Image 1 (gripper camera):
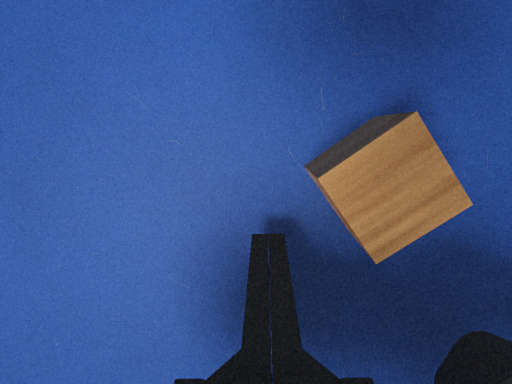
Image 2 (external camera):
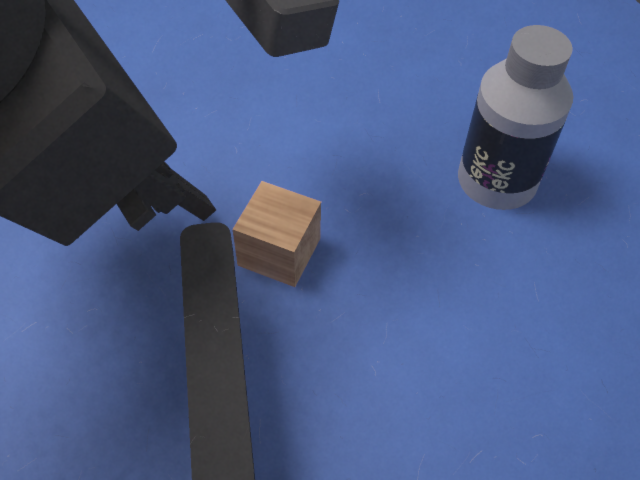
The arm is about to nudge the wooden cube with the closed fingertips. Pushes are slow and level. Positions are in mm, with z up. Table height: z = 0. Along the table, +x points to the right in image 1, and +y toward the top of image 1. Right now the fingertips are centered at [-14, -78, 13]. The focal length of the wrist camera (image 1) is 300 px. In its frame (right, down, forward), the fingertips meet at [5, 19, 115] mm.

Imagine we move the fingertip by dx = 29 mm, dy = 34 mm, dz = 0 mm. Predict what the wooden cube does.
It slides, and turns clockwise by about 30° (seen from above).
